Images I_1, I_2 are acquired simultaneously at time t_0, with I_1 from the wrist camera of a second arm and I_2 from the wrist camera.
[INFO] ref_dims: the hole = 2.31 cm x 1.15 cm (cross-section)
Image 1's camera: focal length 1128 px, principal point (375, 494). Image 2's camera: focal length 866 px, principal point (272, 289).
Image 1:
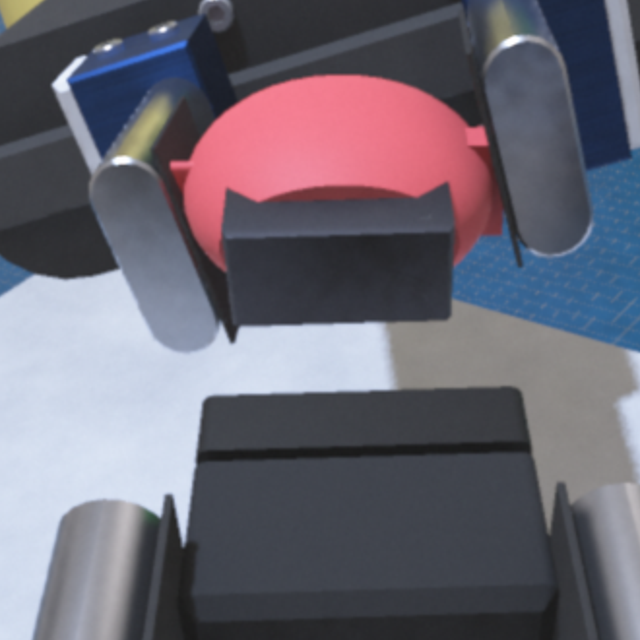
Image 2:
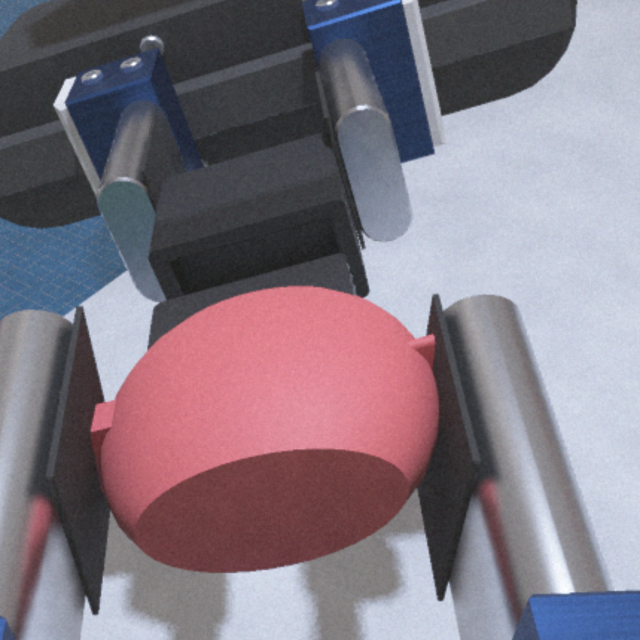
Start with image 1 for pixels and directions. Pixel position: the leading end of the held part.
(340, 280)
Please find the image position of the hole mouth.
(364, 459)
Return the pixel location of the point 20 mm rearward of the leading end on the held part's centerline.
(338, 179)
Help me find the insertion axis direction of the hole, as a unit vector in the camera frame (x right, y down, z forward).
[0.03, 0.71, -0.71]
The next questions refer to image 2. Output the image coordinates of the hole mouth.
(260, 275)
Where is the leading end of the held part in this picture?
(262, 314)
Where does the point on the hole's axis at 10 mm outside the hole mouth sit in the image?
(262, 316)
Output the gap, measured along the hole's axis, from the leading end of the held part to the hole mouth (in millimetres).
19 mm
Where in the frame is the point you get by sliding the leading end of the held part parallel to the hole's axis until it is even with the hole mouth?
(259, 233)
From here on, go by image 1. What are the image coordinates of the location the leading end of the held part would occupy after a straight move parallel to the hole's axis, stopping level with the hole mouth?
(341, 406)
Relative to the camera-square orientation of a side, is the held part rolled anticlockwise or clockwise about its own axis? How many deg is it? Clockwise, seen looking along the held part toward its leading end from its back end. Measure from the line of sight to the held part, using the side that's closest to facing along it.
Clockwise, 1°
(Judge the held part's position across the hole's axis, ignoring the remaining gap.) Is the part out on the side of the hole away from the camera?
No
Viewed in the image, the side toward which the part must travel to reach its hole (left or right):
Right
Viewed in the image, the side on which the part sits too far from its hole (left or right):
Left
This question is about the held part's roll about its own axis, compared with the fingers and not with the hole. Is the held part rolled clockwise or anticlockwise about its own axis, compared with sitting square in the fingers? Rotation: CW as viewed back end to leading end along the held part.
Anticlockwise
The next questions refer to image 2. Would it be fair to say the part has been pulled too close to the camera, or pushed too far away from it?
pulled
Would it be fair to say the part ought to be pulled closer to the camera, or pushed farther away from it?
pushed
